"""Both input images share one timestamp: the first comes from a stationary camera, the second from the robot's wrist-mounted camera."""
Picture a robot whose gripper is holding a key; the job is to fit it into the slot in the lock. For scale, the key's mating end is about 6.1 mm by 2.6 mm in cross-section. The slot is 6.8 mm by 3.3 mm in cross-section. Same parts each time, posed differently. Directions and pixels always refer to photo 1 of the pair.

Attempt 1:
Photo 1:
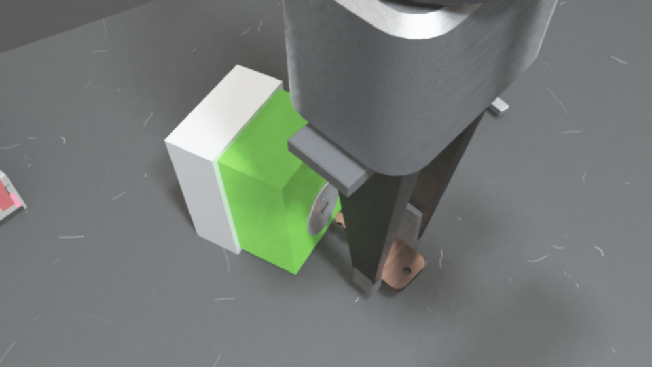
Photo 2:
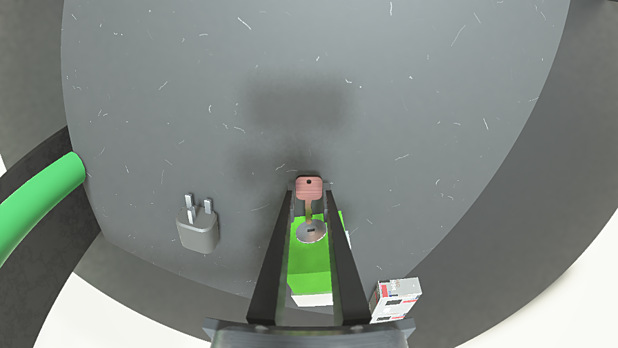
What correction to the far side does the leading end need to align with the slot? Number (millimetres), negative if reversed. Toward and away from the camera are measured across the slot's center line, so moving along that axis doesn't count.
-2.9

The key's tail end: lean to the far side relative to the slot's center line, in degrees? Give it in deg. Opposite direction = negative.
-1.8
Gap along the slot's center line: 5.7 mm

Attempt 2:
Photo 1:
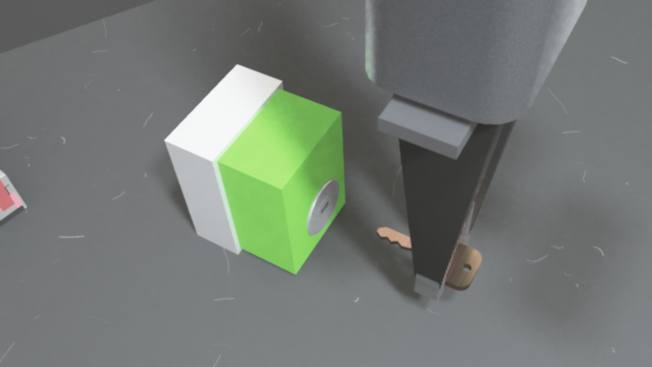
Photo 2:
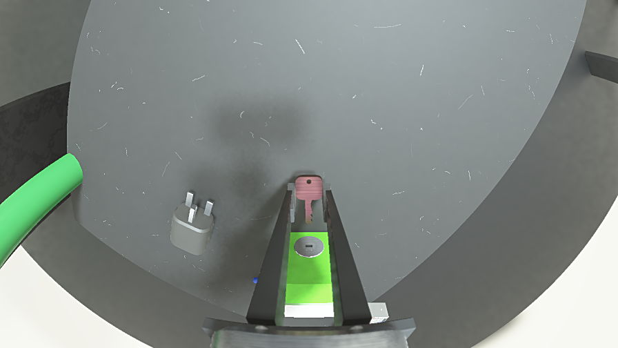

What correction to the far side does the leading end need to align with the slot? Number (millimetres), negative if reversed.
0.0

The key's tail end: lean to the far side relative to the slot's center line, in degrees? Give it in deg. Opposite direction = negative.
0.0
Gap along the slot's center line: 28.3 mm

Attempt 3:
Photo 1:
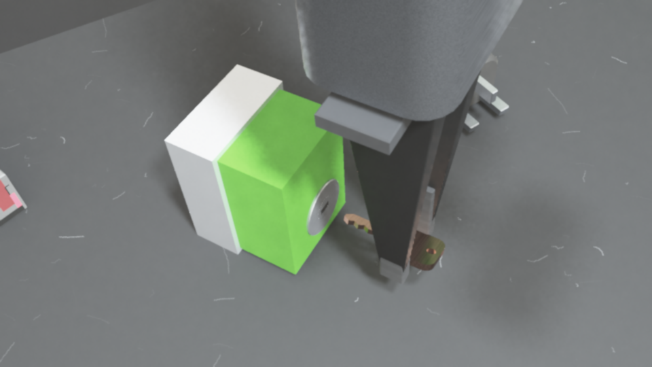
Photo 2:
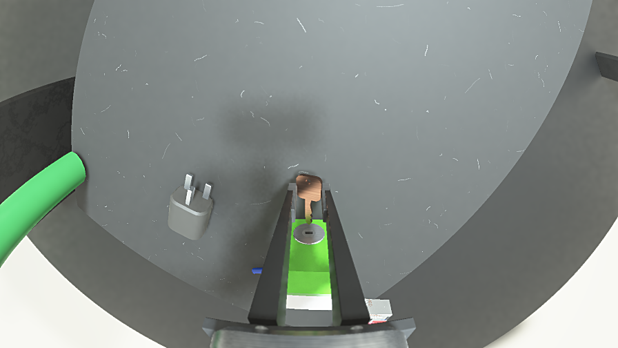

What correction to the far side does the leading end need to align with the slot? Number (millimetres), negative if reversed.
0.2

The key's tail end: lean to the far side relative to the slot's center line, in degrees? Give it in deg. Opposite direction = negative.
0.0
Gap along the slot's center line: 11.2 mm
